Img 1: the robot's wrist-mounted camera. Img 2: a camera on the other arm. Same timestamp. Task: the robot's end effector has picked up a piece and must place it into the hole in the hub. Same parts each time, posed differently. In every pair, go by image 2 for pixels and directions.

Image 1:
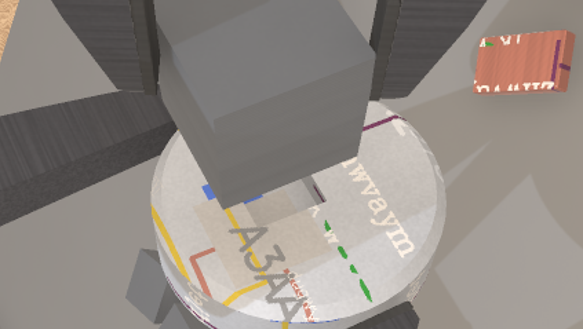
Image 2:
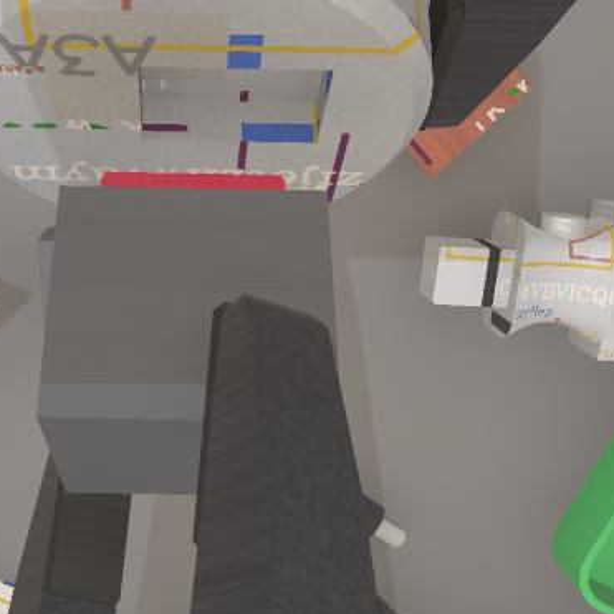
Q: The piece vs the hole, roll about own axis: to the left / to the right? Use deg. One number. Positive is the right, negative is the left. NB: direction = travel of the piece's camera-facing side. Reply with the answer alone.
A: 0
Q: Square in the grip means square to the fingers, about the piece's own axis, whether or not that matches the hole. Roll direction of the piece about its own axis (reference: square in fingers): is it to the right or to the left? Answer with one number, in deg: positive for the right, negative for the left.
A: -27
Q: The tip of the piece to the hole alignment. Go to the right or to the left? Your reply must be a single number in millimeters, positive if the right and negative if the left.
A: 4.5
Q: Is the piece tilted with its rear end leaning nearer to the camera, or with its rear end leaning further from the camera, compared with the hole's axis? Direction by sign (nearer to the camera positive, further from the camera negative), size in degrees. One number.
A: 1
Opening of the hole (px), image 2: (232, 106)
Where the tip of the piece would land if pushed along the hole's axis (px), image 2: (194, 83)

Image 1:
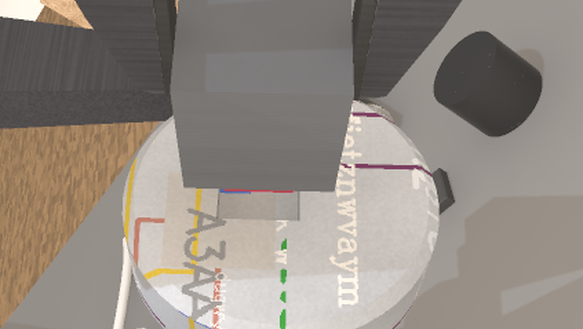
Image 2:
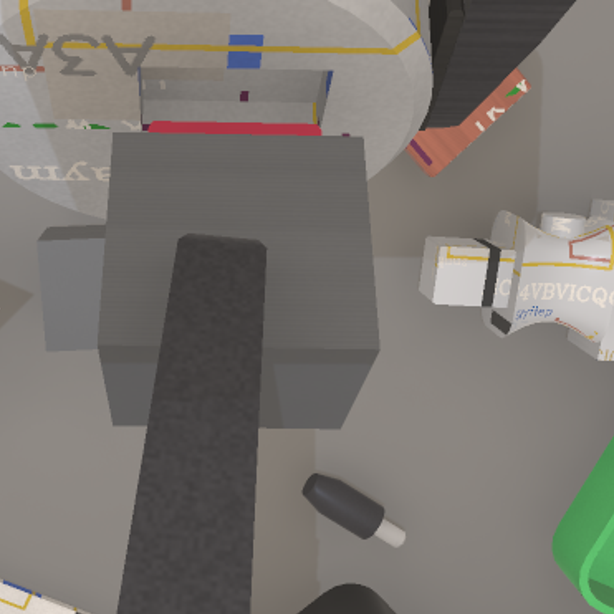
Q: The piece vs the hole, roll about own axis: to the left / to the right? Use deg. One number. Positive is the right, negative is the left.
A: 0
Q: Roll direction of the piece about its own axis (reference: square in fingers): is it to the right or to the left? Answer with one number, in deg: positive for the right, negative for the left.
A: 0
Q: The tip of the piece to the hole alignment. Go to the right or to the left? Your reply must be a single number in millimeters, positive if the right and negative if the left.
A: 0.0
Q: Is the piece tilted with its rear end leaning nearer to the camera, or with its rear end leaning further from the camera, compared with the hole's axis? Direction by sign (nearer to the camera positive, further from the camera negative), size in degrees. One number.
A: 0
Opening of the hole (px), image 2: (232, 106)
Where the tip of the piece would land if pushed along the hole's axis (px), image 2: (232, 106)

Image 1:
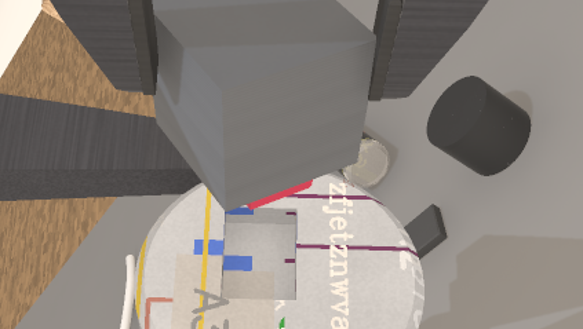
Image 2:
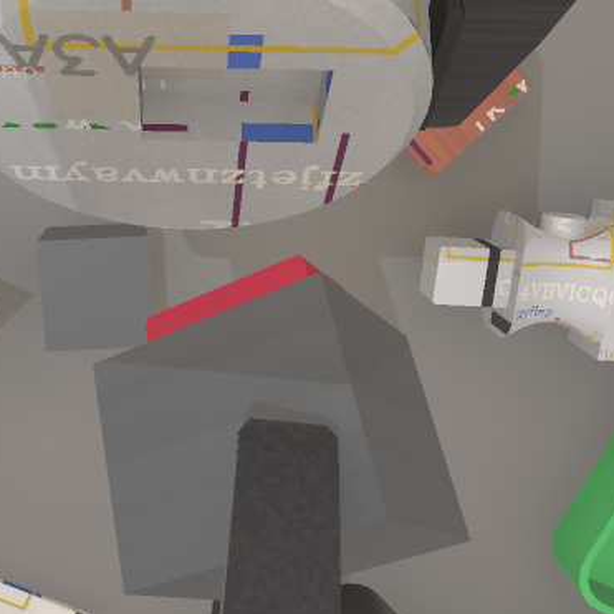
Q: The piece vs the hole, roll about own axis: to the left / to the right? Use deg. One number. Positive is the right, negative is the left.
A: -31
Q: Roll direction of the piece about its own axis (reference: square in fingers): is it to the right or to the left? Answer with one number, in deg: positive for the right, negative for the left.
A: -31
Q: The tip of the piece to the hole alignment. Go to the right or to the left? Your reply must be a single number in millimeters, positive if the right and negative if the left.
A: -1.5
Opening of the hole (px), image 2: (232, 106)
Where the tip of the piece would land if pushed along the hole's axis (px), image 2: (245, 99)

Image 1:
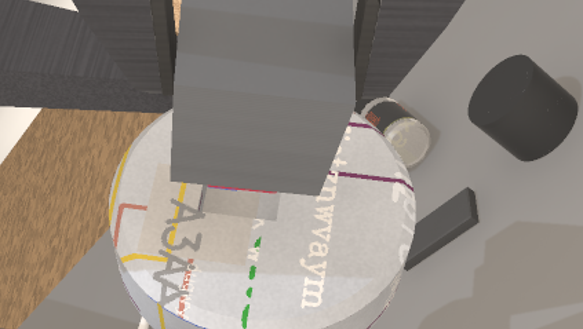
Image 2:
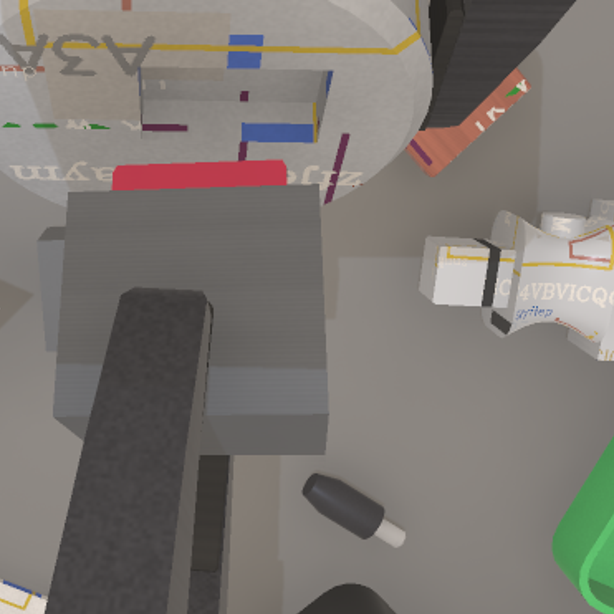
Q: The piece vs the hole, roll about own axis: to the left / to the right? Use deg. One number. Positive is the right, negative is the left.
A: -7
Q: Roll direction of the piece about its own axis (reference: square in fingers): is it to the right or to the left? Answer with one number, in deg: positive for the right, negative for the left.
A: 0
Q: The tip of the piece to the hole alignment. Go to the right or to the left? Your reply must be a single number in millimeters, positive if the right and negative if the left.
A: 3.3
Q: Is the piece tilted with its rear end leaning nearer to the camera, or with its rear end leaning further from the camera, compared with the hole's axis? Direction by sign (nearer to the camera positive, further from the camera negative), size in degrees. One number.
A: -7
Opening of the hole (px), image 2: (232, 106)
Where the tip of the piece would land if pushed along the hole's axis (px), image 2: (204, 106)
